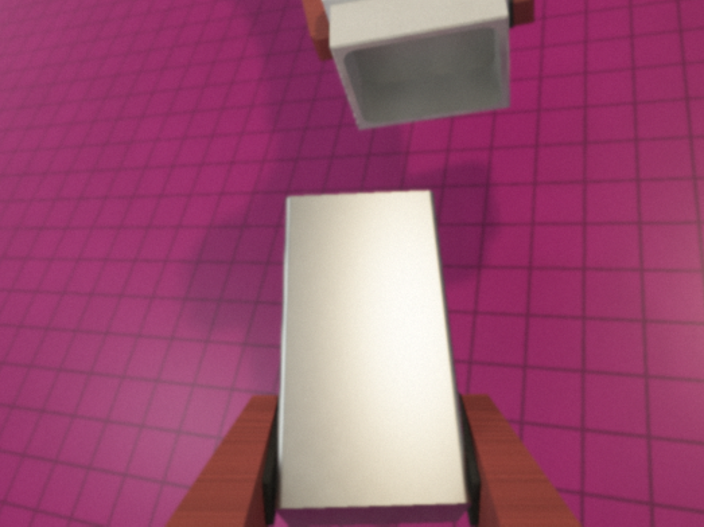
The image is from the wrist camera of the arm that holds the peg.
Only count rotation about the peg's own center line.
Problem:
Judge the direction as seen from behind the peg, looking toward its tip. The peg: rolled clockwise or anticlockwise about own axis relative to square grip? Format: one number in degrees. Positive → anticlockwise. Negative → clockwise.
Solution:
0
